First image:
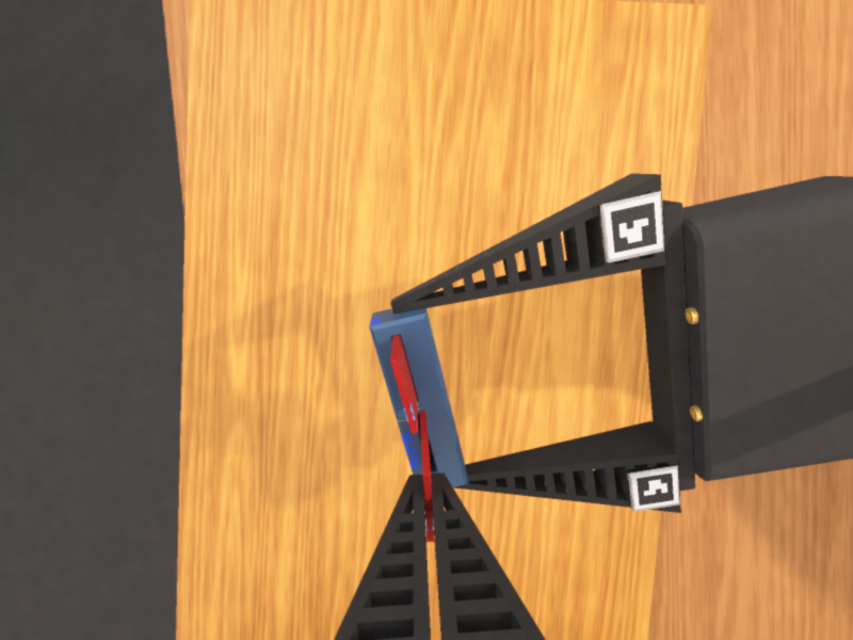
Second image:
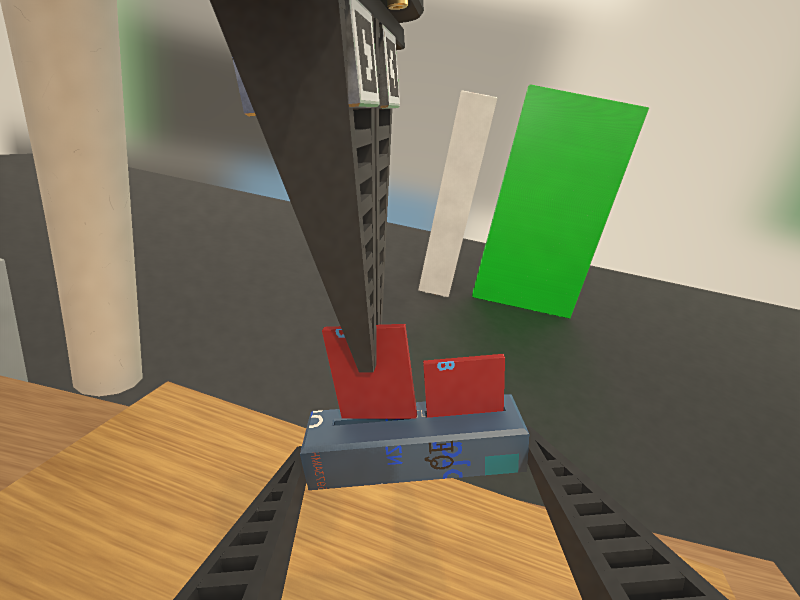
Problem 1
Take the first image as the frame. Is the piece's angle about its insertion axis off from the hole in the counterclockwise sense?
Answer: No.
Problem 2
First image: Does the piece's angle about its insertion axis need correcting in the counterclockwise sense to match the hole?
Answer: Yes.
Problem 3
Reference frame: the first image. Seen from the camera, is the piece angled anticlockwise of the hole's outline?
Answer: No
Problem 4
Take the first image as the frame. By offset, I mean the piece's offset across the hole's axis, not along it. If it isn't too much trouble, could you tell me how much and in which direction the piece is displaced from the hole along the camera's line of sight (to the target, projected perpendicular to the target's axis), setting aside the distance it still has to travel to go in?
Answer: 2.2 mm toward the camera
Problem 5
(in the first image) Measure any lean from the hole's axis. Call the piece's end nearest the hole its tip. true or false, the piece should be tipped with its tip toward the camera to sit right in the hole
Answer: false
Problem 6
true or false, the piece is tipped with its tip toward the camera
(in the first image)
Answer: true
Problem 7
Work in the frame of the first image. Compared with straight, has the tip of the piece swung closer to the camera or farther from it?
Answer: closer
